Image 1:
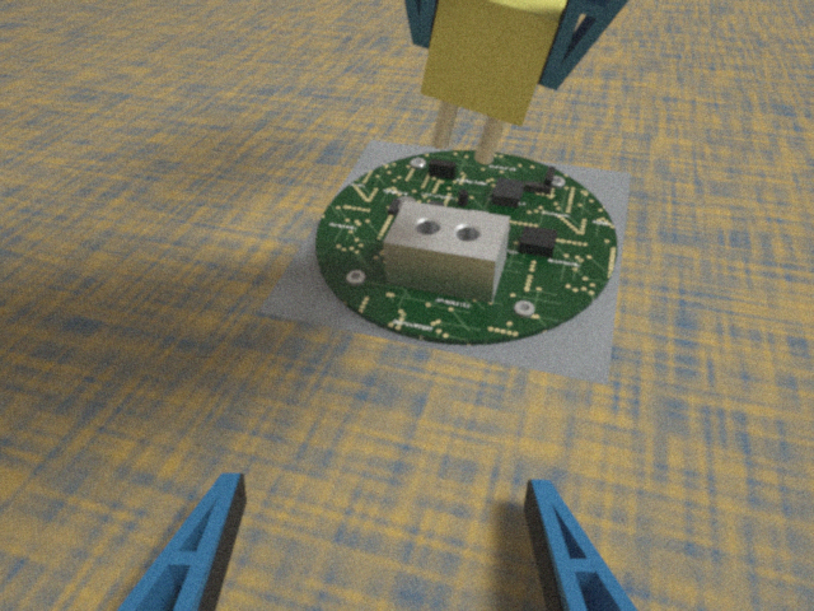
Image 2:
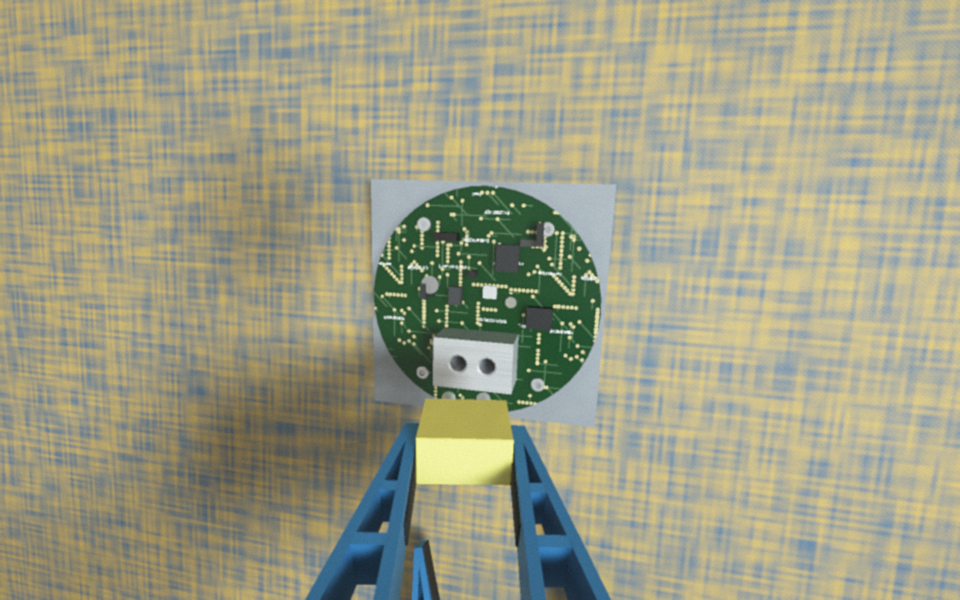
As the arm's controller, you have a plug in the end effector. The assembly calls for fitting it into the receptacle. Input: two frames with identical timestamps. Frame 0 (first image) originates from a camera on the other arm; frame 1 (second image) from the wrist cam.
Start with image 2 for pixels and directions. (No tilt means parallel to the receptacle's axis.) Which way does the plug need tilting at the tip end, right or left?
Right

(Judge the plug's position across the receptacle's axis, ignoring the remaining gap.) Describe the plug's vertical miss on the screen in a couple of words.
Too far down

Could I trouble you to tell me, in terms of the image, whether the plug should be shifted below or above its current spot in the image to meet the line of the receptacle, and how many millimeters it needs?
Above, 2 mm

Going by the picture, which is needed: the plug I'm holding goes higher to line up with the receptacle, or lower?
higher

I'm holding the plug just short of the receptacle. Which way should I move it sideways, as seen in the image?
Left.

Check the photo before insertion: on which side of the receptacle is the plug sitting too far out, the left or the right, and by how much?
The right, 4 mm

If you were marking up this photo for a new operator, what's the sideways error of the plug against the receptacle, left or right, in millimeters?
Right, 4 mm
